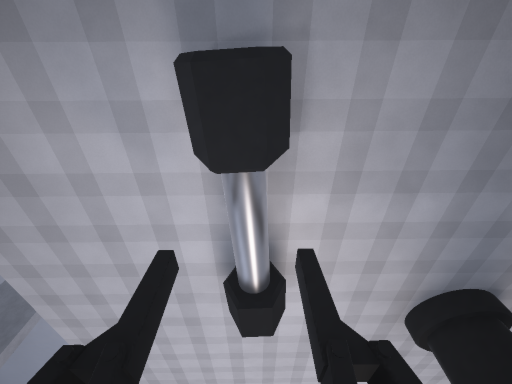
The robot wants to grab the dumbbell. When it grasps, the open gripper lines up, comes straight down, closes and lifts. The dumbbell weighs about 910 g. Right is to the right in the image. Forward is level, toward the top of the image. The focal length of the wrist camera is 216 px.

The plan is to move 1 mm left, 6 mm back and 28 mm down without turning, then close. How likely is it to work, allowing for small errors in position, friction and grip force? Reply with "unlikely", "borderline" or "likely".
likely
